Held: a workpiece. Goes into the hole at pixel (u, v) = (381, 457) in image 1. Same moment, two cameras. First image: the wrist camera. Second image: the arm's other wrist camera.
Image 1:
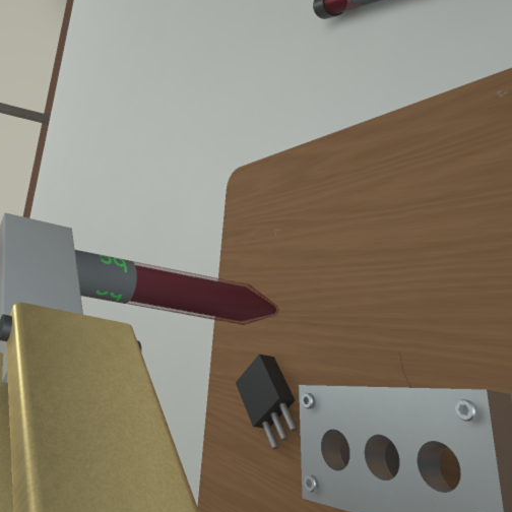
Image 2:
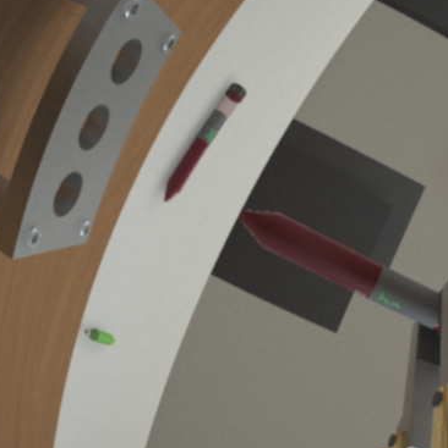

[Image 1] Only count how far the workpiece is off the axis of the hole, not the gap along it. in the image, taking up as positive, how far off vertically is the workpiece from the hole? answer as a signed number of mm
+38 mm
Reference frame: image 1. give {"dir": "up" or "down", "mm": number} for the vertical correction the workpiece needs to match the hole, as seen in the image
{"dir": "down", "mm": 38}
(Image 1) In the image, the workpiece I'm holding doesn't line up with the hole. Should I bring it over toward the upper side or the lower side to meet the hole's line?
lower
